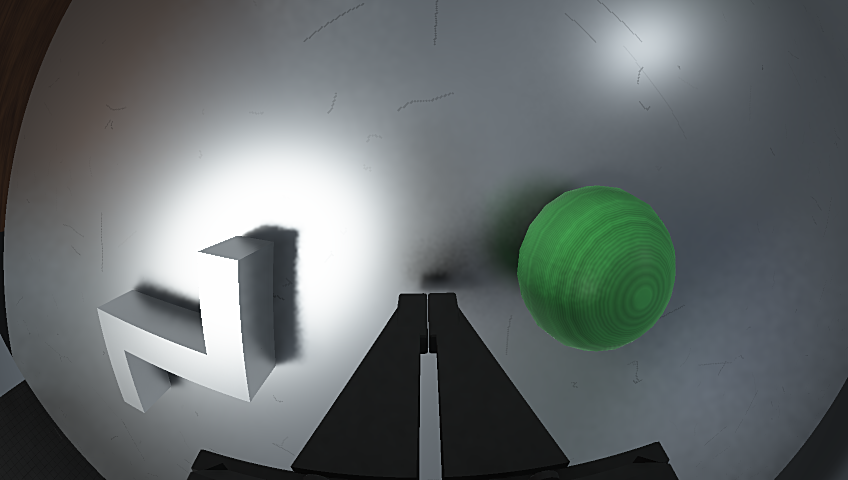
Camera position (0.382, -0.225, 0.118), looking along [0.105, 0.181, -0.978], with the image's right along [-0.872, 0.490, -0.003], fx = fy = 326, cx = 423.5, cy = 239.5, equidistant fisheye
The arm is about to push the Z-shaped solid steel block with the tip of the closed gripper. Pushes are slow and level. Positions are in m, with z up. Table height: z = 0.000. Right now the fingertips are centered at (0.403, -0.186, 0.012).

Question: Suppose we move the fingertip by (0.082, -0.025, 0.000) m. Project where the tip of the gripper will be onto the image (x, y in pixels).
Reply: (228, 332)

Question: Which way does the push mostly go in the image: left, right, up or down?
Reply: left

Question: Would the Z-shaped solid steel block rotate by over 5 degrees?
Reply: No.
